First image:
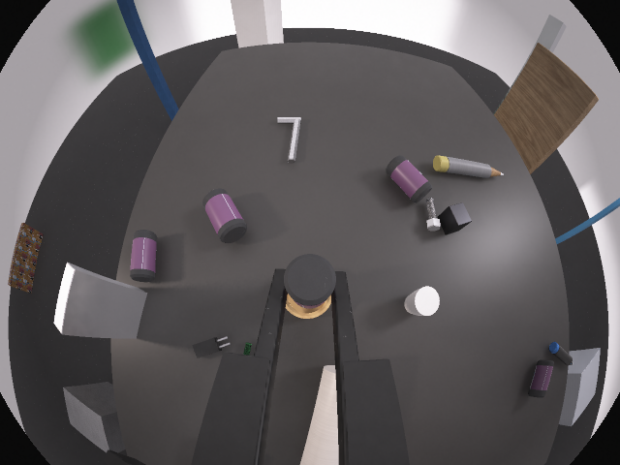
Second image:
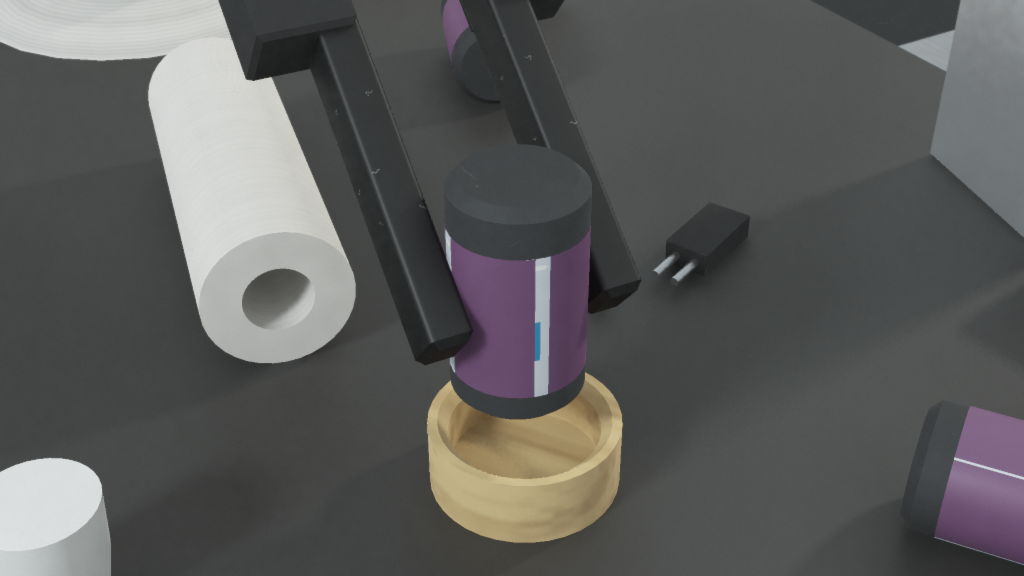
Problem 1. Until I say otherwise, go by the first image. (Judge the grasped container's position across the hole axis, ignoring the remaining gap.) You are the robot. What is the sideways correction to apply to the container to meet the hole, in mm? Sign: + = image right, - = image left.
-1.8 mm

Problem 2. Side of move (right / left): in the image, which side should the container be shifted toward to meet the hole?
Left

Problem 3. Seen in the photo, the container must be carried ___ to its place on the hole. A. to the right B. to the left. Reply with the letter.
B
